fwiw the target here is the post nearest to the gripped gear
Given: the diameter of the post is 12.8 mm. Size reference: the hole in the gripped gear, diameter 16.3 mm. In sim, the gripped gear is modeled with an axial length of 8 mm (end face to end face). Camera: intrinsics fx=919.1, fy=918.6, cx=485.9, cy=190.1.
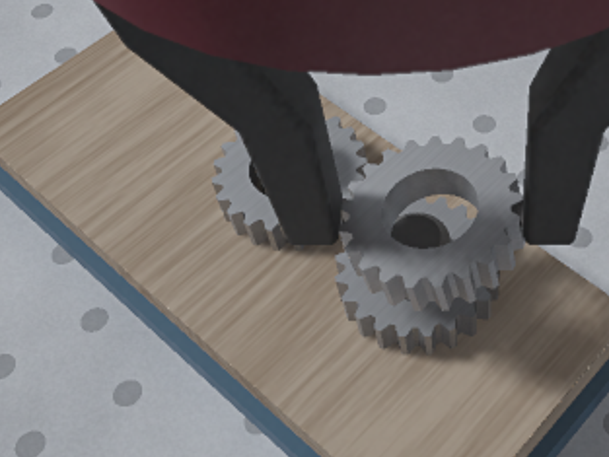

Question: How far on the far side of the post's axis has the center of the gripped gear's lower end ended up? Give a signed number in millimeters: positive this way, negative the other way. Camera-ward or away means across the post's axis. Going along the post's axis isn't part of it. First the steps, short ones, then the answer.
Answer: Lower end at (437, 232), post at (414, 236)
Gap along the axis ≈ 5.7 mm
Pushed straight on, it lands at (438, 250)
Its miss has a component of 15.7 px towards the camera
Scale that way ≈ 4.75 px/mm
Offset = 15.7 / 4.75 = 3.3 mm
Answer: -3.3
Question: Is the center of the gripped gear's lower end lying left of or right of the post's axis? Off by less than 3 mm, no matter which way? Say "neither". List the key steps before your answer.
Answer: Lower end at (437, 232), post at (414, 236)
Gap along the axis ≈ 5.7 mm
Pushed straight on, it lands at (438, 250)
Its miss has a component of 22.6 px right
Scale that way ≈ 5.62 px/mm
Offset = 22.6 / 5.62 = 4.0 mm
Answer: Right
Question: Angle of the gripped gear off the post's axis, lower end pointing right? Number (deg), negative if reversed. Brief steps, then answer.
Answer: Lower end at (437, 232)
10 mm back along its center line: (427, 198)
If it were straight, that would be at (434, 199)
The difference has a component of 7.4 px left
At about 6.13 px/mm, that's 7.4 / 6.13 = 1.2 mm
Its top leans asin(1.2 / 10) = 7° that way, so its lower end points right
Answer: 7
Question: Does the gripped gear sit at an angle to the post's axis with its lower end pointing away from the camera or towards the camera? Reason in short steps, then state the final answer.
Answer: Lower end at (437, 232)
10 mm back along its center line: (427, 198)
If it were straight, that would be at (434, 199)
The difference has a component of 1.9 px away from the camera
At about 5.0 px/mm, that's 1.9 / 5.0 = 0.4 mm
Its top leans asin(0.4 / 10) = 2° that way, so its lower end points towards the camera
Answer: Towards
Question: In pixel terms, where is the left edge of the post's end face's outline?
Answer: (388, 239)
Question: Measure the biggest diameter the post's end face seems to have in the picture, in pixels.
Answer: 52 px
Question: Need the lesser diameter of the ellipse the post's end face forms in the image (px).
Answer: 44 px
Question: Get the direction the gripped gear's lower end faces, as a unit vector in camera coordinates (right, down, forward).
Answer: [0.12, 0.59, 0.80]
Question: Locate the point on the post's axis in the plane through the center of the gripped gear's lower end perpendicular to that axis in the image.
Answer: (412, 219)
